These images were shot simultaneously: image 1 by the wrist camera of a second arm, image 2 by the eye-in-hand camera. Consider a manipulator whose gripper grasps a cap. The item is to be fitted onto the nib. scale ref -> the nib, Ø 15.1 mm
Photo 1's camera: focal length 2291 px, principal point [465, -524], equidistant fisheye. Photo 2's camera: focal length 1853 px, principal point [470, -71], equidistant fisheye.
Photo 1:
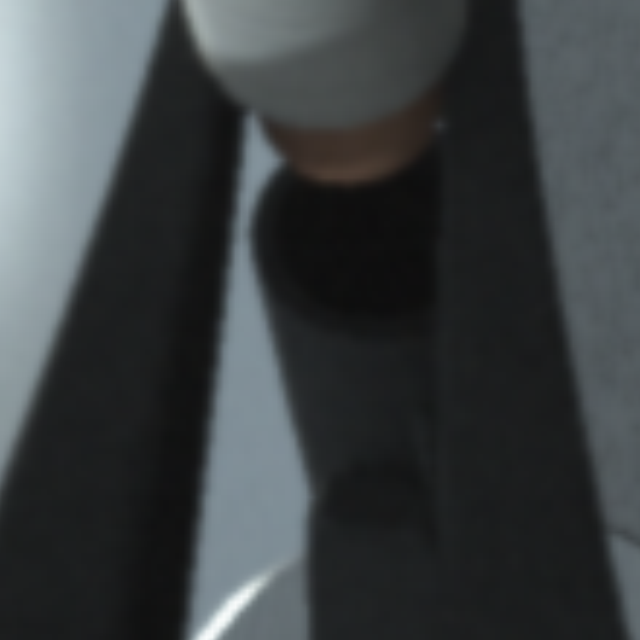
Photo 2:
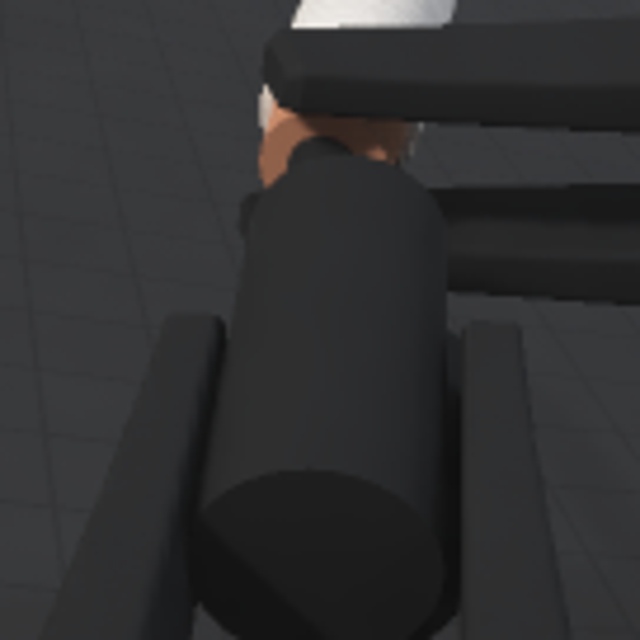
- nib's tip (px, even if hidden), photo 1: [361, 147]
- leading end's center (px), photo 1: [381, 226]
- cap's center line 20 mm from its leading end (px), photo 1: [401, 355]
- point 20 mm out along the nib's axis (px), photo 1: [388, 263]
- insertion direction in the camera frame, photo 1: [-0.07, -0.71, -0.70]
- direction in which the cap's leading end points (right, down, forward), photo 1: [-0.05, -0.77, -0.63]
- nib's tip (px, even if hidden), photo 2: [310, 202]
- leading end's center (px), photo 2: [348, 240]
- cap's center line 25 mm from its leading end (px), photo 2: [333, 383]
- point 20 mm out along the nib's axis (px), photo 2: [273, 307]
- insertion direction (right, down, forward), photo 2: [0.09, -0.36, 0.93]
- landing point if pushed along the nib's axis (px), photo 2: [354, 221]
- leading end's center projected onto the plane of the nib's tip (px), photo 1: [376, 203]

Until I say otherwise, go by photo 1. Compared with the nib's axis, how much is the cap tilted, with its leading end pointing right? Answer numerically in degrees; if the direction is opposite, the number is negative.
2

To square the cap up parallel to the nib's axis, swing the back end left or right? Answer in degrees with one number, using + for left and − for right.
-2

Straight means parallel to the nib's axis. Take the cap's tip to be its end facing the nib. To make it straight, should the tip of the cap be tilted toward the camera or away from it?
The tip should be tilted 5° toward the camera.

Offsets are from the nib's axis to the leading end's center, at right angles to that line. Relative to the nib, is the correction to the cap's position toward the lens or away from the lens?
Away from the lens

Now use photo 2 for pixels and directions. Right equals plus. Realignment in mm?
-4.8 mm

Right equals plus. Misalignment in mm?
4.8 mm

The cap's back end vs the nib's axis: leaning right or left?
right

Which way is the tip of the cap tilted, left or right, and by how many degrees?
Left, 5 degrees
